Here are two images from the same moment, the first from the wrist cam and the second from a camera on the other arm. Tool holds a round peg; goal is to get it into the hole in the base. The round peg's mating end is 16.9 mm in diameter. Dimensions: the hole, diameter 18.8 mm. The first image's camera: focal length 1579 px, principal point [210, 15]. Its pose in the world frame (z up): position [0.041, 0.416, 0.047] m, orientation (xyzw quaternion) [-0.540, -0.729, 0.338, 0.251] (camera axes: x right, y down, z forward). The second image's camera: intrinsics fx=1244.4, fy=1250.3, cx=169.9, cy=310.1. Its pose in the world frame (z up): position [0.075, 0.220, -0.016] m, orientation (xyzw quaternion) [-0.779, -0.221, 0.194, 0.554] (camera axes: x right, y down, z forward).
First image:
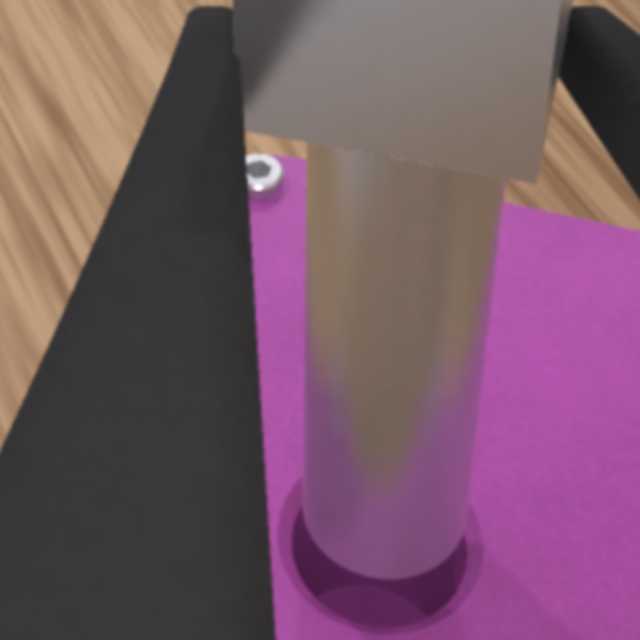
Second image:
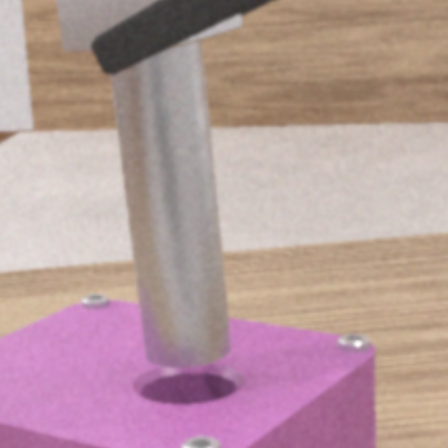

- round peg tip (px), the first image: [384, 506]
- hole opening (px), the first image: [379, 537]
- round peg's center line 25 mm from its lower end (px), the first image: [394, 346]
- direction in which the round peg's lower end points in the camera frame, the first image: [0.03, 0.79, 0.61]
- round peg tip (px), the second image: [188, 351]
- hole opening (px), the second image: [188, 382]
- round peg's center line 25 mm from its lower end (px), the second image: [174, 225]
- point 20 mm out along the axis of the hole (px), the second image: [182, 284]
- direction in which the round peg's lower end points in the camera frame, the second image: [0.11, 0.94, 0.32]
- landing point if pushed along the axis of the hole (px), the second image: [190, 382]
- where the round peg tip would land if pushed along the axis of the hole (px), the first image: [379, 541]
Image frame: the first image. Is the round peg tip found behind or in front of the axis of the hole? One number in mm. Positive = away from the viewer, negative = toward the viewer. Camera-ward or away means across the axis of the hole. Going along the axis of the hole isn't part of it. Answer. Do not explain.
-0.4
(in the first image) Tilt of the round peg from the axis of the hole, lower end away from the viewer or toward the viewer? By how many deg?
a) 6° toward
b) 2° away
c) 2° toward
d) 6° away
c
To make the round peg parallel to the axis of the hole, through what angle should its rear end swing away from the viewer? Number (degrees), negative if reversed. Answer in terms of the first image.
-2
